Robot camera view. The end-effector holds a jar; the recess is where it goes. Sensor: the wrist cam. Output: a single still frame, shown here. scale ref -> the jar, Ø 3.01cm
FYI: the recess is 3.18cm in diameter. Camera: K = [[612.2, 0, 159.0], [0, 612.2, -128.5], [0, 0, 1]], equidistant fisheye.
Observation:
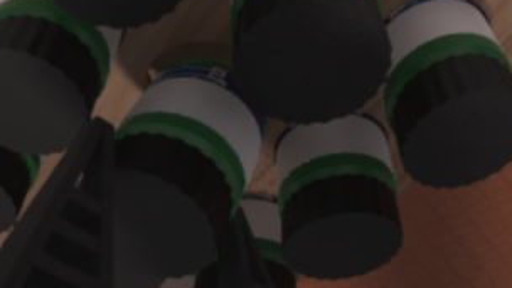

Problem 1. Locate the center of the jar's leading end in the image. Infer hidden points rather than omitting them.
(209, 109)
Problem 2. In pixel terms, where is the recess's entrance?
(205, 91)
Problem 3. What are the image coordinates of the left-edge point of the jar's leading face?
(158, 97)
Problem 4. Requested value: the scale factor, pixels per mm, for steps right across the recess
4.0
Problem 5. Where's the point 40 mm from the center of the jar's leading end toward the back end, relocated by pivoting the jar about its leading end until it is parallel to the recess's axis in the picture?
(195, 243)
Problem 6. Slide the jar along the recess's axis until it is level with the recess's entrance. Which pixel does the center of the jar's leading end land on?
(211, 87)
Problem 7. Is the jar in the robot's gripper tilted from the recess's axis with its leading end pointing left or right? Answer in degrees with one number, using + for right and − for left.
14
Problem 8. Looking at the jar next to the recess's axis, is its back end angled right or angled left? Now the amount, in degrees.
left, 14 degrees
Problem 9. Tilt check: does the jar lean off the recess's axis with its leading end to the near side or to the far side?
far side
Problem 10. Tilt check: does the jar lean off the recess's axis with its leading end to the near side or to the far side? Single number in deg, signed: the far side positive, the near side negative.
7
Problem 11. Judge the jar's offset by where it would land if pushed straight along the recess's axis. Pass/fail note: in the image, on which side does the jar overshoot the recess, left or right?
Right
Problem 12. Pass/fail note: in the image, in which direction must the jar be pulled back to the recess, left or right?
Left
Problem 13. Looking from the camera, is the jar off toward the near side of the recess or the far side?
Near side
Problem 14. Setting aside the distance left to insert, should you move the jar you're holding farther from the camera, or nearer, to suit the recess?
Farther
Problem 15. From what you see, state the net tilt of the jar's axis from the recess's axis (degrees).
15 degrees
